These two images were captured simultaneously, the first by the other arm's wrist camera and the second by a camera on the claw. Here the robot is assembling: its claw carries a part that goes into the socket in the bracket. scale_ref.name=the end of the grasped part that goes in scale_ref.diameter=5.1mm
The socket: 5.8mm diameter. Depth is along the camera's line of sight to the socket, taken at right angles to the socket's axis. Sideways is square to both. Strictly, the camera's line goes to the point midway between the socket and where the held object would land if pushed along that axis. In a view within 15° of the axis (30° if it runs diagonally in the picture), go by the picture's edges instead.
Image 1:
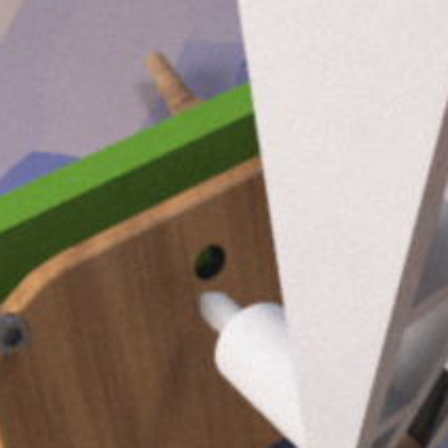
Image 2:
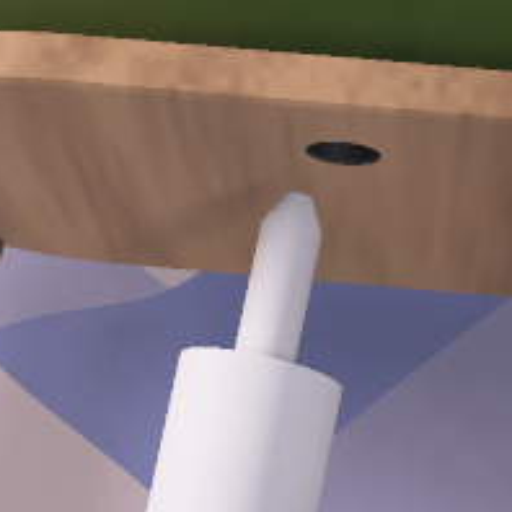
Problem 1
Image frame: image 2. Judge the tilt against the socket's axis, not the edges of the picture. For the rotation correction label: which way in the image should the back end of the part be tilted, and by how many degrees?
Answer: Right, 7°
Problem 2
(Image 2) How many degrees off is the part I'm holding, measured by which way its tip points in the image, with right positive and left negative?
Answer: 7°
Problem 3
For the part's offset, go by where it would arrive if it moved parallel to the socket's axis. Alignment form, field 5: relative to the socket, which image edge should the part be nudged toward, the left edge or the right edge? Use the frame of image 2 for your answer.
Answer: Right edge
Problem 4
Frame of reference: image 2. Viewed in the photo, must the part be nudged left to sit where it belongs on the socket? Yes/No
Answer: No
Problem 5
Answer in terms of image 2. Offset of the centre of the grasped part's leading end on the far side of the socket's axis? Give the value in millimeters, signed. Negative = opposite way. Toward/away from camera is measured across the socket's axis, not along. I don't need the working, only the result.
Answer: 4
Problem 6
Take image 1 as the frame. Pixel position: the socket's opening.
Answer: [210, 262]
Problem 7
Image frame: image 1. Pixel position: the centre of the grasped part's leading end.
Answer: [206, 298]
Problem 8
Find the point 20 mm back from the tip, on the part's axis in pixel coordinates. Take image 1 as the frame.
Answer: [271, 358]
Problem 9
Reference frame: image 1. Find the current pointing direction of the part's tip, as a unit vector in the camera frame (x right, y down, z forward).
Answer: [-0.52, -0.48, 0.71]
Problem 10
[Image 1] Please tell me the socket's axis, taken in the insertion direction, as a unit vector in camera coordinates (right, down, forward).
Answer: [-0.62, -0.43, 0.66]
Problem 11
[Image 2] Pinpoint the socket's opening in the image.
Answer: [343, 153]
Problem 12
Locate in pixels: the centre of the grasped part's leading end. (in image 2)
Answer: [298, 196]
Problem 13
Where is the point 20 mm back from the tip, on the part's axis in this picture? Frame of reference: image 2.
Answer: [249, 429]
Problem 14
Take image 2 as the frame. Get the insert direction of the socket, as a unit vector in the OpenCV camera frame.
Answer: [0.08, -1.00, 0.04]
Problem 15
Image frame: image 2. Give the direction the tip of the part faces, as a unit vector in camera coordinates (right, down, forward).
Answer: [0.20, -0.98, 0.04]
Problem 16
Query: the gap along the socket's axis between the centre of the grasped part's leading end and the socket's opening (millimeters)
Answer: 3 mm
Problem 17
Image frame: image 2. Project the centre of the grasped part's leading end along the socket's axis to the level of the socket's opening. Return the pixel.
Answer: [301, 164]
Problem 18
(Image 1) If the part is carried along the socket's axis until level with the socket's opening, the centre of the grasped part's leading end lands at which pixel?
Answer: [195, 292]
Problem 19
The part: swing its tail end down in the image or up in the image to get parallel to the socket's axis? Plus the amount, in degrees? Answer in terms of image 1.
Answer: Up, 5 degrees
